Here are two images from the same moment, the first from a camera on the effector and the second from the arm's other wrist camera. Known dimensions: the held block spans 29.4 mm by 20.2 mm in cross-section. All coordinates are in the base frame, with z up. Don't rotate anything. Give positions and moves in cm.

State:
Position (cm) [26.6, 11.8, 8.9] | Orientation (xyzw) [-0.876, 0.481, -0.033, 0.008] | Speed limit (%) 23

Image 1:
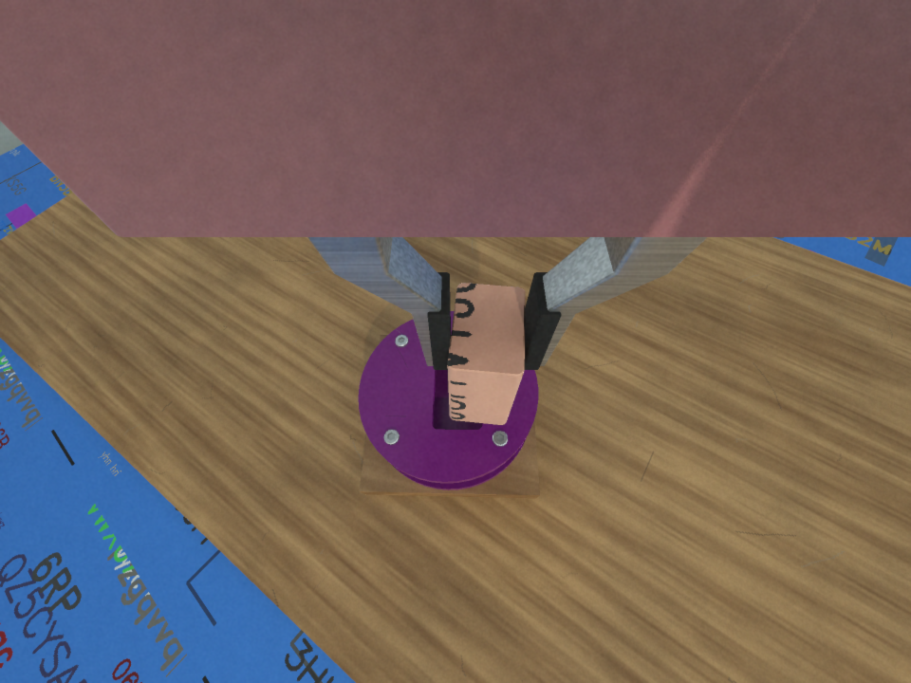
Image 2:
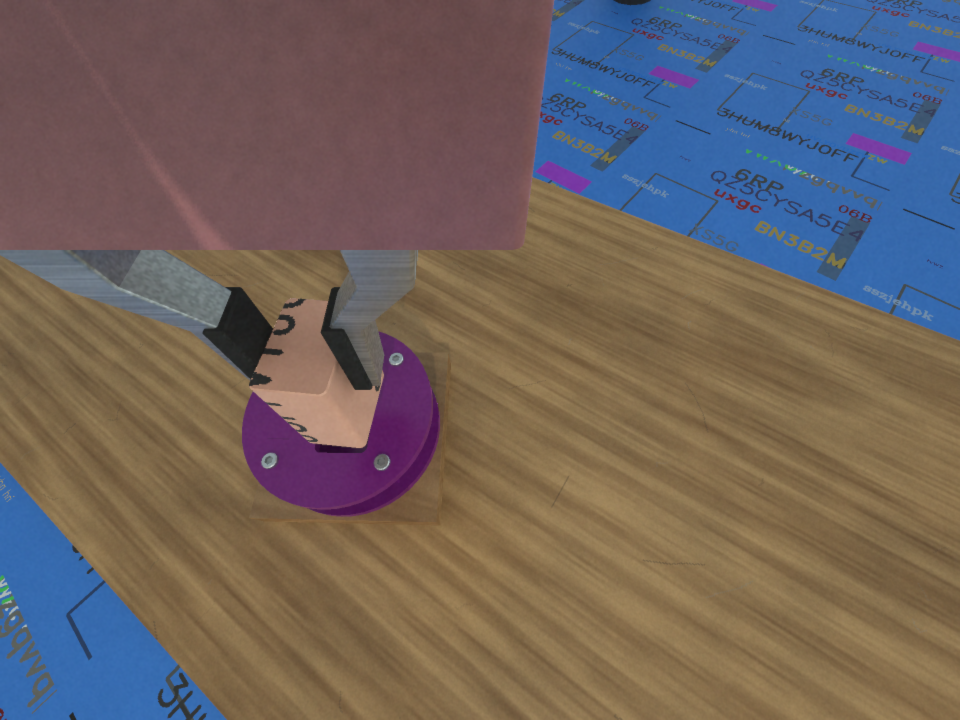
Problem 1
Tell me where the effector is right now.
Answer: [26.6, 11.8, 8.9]
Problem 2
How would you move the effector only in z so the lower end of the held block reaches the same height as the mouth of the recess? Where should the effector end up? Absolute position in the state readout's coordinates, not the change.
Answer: [26.6, 11.8, 6.5]
